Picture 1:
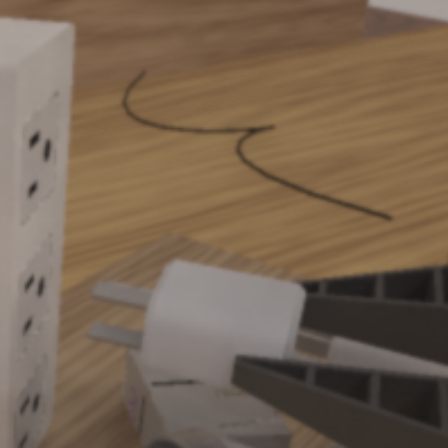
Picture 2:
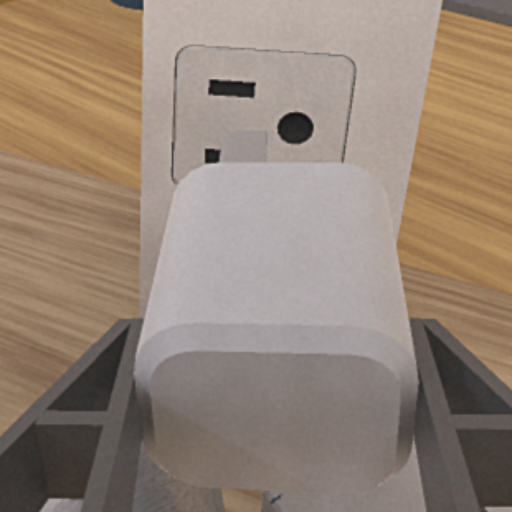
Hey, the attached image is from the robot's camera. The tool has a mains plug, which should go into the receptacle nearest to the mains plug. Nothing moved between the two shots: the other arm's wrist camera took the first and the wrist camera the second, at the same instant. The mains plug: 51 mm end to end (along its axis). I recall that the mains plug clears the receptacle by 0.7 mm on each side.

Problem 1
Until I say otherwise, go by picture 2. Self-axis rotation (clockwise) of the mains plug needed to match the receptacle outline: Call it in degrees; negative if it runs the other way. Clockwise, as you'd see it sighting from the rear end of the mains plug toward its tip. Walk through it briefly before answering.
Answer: Across its tip, its midline runs from (226, 171) to (336, 171)
Matched to the receptacle, that would run from (226, 167) to (336, 176)
So it's rolled about 6° anticlockwise
=> 6
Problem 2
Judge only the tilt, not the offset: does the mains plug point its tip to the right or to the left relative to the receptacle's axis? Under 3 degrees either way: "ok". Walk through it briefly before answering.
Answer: Tip at (281, 171)
50 mm back along its center line: (273, 419)
If it were straight, that would be at (289, 413)
The difference has a component of 15.2 px to the left
At about 10.09 px/mm, that's 15.2 / 10.09 = 1.5 mm
Its rear end leans asin(1.5 / 50) = 2° that way, so its tip points to the right
=> ok
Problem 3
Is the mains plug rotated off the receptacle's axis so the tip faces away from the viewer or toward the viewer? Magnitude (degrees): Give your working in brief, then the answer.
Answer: Tip at (281, 171)
50 mm back along its center line: (273, 419)
If it were straight, that would be at (289, 413)
The difference has a component of 7.1 px away from the viewer
At about 7.43 px/mm, that's 7.1 / 7.43 = 1.0 mm
Its rear end leans asin(1.0 / 50) = 1° that way, so its tip points toward the viewer
=> Toward, 1 degree
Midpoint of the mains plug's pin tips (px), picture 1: (97, 299)
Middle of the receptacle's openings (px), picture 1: (34, 296)
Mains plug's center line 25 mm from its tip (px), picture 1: (190, 320)
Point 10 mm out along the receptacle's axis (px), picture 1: (70, 302)
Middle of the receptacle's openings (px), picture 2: (260, 125)
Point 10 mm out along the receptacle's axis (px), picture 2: (259, 153)
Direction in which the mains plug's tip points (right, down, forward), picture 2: [0.10, -0.51, 0.86]
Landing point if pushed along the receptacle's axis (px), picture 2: (279, 124)
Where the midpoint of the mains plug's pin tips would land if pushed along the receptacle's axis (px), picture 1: (38, 289)
